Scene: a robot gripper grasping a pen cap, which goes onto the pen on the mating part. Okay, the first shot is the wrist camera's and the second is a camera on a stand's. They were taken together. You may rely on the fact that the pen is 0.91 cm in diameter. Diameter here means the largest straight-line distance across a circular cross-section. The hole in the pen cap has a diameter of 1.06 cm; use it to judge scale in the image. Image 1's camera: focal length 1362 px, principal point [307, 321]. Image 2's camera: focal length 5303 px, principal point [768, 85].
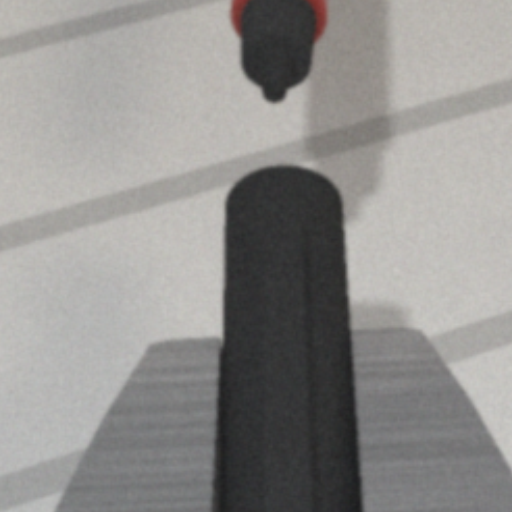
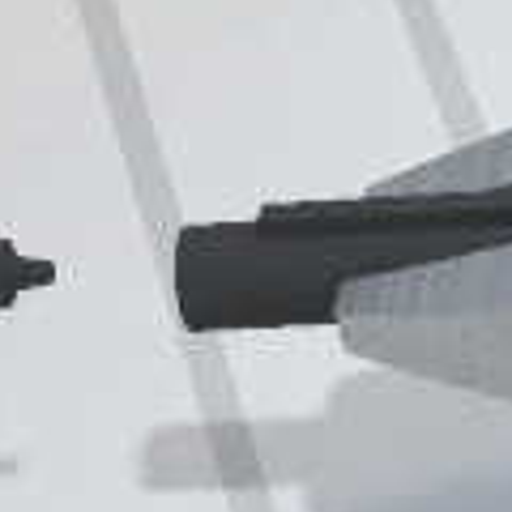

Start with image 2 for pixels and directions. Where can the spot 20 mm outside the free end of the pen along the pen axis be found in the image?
[218, 268]
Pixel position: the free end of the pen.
[52, 272]
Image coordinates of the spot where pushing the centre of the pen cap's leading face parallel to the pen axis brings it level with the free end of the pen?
[59, 281]
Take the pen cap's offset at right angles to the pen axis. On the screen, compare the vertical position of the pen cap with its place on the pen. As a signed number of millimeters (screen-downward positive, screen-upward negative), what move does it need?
-1 mm
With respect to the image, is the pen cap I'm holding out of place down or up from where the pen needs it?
down
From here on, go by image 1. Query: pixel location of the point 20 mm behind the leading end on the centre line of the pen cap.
[287, 352]
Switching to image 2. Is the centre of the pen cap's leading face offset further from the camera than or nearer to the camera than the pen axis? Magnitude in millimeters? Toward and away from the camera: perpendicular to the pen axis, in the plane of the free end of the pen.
3 mm further
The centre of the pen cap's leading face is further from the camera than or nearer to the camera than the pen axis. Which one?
Further
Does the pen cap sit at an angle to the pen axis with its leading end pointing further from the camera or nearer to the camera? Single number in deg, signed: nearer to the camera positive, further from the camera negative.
+2
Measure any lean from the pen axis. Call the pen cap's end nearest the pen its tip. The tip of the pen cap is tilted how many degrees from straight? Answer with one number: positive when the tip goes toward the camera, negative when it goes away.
+2°
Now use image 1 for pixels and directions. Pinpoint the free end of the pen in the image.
[274, 94]
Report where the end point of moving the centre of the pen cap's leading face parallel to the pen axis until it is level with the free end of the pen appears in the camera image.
[288, 110]
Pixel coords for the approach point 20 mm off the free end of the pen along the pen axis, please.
[266, 221]
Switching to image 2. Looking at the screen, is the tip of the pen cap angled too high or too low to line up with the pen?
Too low
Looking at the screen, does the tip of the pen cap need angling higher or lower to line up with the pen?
Higher
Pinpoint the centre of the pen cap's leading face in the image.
[186, 278]
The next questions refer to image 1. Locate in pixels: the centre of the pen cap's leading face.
[283, 206]
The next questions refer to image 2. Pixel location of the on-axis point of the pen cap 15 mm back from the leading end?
[313, 271]
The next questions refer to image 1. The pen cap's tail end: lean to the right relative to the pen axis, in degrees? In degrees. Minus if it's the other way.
+3
